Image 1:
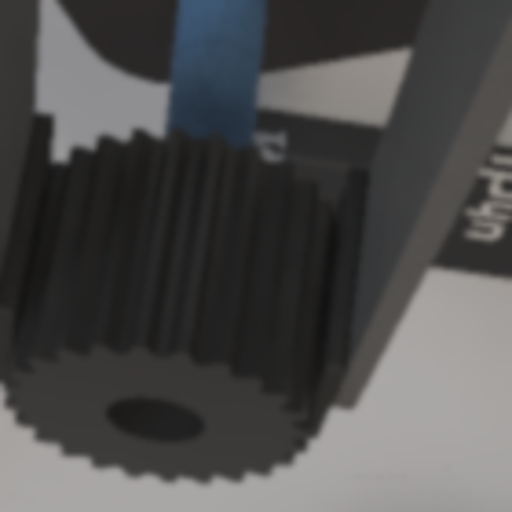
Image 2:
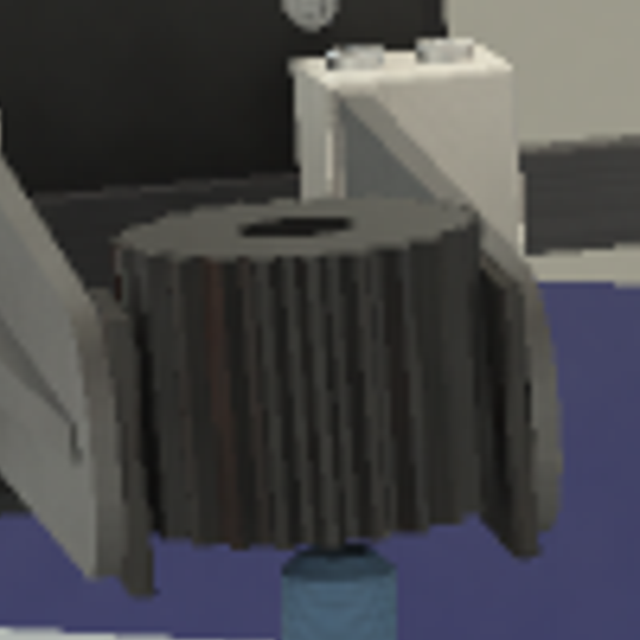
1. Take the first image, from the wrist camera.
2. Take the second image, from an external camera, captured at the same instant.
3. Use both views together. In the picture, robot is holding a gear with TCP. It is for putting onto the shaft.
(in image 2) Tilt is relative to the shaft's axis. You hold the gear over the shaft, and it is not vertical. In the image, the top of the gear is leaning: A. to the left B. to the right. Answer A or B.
A

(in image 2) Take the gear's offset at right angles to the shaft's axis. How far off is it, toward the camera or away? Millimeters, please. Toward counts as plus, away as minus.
-1.9 mm

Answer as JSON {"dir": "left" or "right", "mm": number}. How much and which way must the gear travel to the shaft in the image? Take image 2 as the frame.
{"dir": "right", "mm": 1.5}

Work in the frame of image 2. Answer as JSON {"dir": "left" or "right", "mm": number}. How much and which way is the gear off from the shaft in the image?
{"dir": "left", "mm": 1.5}

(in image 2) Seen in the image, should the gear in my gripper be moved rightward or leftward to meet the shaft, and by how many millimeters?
Rightward, 1.5 mm
